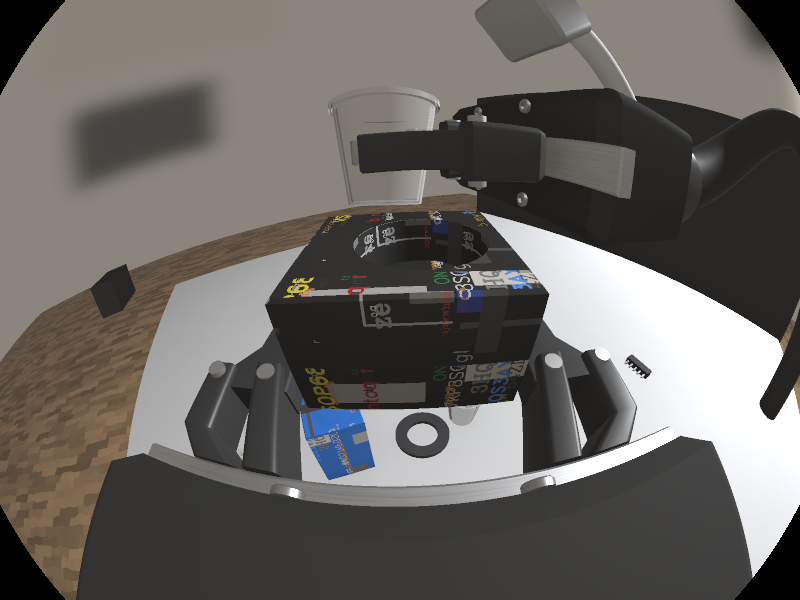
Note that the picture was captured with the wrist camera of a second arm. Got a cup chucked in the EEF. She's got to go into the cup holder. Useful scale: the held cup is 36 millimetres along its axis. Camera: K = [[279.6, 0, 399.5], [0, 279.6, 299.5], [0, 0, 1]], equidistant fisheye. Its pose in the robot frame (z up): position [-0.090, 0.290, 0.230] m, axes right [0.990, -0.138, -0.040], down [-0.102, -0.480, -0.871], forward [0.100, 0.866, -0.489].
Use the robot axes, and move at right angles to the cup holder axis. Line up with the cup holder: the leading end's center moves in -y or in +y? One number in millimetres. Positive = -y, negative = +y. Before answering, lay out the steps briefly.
Move right ≈ 10.0 mm, along [0.99, -0.13, 0.01]
Move away from the camera ≈ -28.7 mm, along [0.13, 0.99, 0.07]
y: 10.0 × -0.13 + -28.7 × 0.99 = -29.7 mm
Final answer: +29.7
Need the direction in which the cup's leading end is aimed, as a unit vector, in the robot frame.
[-0.05, -0.12, -0.99]
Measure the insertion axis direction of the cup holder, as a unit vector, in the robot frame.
[0.01, 0.07, -1.00]
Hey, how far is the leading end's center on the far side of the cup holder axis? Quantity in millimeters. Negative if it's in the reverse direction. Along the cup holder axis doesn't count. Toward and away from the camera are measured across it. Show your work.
Leading end at [385, 203], cup holder at [421, 238]
Gap along the axis ≈ 2.6 mm
Pushed straight in, it lands at [385, 211]
Its miss has a component of 28.7 px away from the camera
Scale that way ≈ 1.0 px/mm
Offset = 28.7 / 1.0 = 28.7 mm
Final answer: +28.7
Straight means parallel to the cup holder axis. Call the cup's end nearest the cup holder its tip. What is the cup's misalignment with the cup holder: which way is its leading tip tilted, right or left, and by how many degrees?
Left, 2 degrees
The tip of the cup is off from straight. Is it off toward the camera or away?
toward
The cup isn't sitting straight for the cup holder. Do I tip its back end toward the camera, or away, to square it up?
Toward
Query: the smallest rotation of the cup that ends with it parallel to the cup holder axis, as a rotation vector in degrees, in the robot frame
[11, -4, 0]
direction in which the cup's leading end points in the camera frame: [0.01, 0.93, 0.38]
